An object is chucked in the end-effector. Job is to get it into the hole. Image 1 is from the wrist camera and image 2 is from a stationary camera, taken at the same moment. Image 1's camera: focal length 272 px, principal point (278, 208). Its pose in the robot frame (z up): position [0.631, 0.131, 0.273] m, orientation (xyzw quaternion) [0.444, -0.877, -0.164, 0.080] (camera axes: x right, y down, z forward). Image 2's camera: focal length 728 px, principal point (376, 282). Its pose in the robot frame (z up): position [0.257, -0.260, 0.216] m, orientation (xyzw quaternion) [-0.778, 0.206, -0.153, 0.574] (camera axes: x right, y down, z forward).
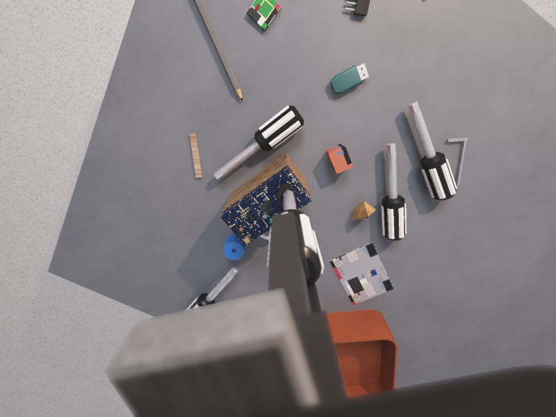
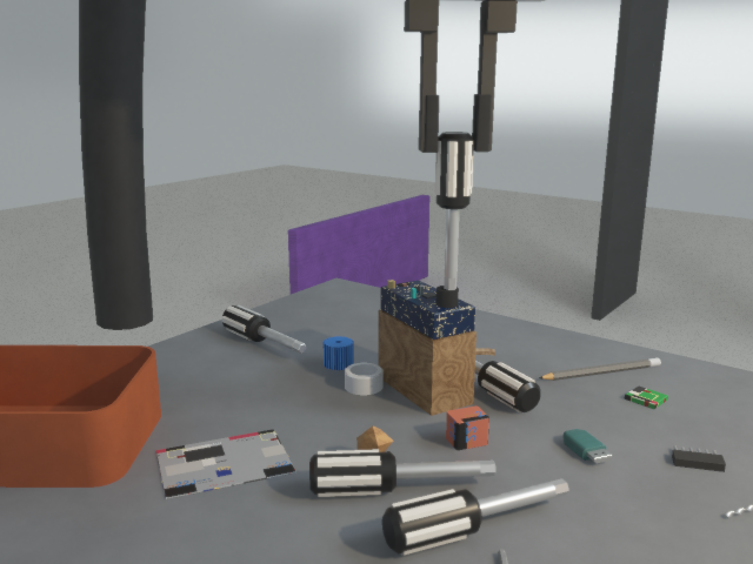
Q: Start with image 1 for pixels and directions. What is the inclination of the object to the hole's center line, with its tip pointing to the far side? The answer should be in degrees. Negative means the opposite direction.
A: 0
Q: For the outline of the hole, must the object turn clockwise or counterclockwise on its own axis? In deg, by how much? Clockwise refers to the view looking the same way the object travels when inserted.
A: counterclockwise, 21°
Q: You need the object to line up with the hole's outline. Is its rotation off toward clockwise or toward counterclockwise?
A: It's off toward clockwise.
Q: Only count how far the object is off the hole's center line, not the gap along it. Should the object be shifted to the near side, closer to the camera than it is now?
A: No
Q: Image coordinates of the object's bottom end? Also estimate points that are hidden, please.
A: (288, 194)
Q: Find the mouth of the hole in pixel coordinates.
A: (286, 197)
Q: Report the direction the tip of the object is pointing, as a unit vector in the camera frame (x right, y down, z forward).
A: [0.01, -0.36, 0.93]
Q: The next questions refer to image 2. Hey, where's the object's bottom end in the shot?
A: (450, 289)
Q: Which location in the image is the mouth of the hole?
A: (447, 288)
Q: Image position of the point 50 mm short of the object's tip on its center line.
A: (452, 224)
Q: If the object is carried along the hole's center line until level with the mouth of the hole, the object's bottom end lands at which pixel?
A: (450, 289)
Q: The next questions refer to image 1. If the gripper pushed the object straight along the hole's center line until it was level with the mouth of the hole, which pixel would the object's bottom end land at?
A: (288, 194)
